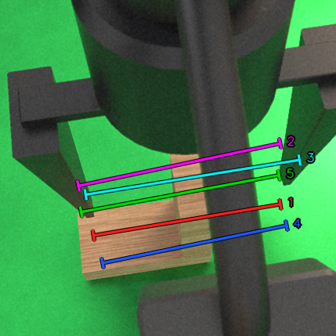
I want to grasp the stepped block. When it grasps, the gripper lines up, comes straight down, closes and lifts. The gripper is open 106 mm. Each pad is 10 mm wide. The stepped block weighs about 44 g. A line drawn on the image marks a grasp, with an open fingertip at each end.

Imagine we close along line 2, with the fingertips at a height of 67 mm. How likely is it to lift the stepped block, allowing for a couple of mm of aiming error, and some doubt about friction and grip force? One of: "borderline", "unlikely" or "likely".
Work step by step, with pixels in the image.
Open fingertips: (78, 185) and (280, 143)
Way in: clear.
The fingers overlap it by 5 mm from their tips.
Width at the pads: 16 mm
Once gripped, the pads press on it head-on.
Weight: about 44 g
Center of mass: (165, 223), 21 mm horizontally from the middle of where it's gripped
The pads can hold that.
Answer: likely
